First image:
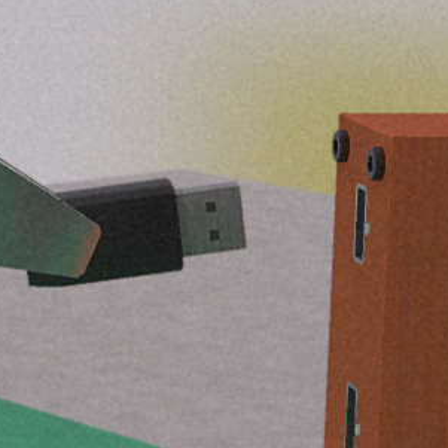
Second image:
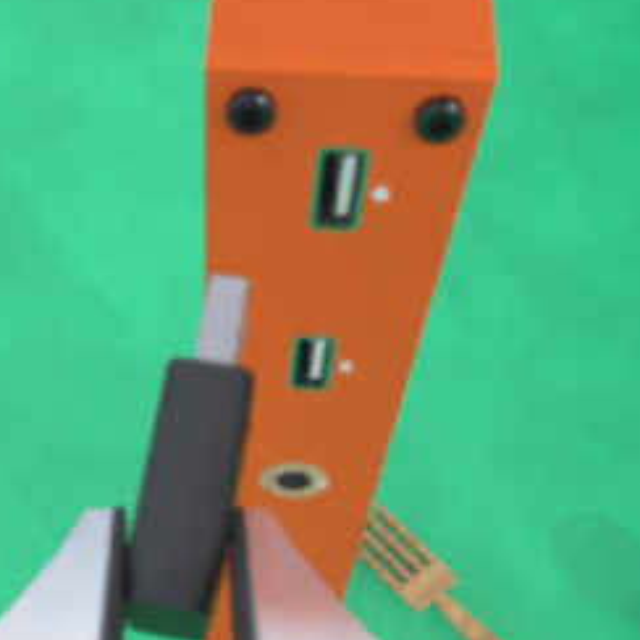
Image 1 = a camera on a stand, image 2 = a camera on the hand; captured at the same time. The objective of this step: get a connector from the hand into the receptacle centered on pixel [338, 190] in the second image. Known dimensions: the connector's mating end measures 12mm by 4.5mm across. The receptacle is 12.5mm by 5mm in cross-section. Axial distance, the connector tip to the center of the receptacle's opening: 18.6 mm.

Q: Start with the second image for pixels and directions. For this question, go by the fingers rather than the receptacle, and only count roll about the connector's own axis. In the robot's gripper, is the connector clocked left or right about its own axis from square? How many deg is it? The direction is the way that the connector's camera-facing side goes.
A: Left, 1°
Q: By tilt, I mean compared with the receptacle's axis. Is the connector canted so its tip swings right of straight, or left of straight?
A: Right
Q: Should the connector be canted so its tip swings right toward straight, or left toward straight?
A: Left
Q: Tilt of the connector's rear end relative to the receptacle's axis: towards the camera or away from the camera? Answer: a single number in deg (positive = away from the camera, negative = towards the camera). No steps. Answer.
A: 9
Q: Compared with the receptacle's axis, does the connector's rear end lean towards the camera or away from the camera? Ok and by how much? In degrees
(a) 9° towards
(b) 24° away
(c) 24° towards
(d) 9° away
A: d
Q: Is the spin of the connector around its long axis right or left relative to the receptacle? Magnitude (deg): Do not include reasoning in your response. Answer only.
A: Right, 1°
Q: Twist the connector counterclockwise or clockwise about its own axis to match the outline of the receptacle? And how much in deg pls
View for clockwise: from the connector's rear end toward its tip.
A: Counterclockwise, 1°
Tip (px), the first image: [242, 214]
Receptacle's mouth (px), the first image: [360, 223]
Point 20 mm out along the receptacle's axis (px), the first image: [251, 224]
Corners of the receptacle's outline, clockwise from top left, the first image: [358, 186], [366, 191], [362, 260], [354, 255]
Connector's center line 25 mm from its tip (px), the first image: [106, 233]
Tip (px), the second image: [229, 302]
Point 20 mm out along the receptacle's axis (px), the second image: [336, 315]
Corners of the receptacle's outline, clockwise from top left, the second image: [323, 151], [365, 153], [352, 227], [314, 225]
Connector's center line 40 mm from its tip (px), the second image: [166, 619]
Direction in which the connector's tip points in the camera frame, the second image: [0.19, -0.94, 0.30]
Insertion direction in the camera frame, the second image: [0.08, -0.89, 0.45]
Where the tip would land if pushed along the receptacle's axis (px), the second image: [237, 188]
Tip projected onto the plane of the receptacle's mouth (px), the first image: [340, 214]
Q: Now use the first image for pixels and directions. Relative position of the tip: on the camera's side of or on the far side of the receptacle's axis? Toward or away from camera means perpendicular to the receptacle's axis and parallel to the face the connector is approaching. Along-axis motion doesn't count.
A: Far side
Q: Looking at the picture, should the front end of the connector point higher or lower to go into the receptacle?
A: lower
